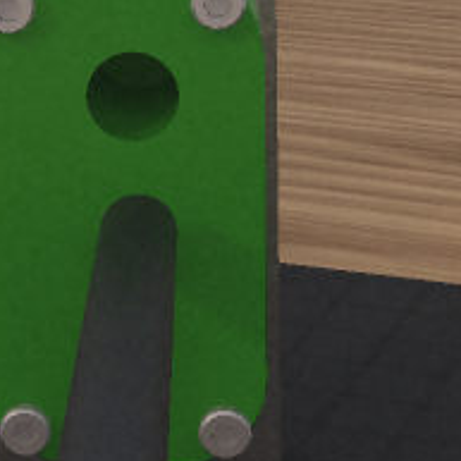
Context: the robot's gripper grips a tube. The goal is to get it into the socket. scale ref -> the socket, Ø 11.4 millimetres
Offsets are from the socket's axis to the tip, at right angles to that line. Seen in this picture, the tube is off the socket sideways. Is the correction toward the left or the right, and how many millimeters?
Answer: Toward the left, 2.4 mm

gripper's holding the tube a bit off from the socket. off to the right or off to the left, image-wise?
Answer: to the right

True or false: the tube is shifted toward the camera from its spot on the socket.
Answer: False

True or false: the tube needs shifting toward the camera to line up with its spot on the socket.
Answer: True

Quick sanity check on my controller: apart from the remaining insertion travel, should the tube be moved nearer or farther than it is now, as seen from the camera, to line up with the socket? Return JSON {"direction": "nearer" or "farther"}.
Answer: {"direction": "nearer"}

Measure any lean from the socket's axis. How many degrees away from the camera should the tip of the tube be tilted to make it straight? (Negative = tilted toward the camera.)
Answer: -3°
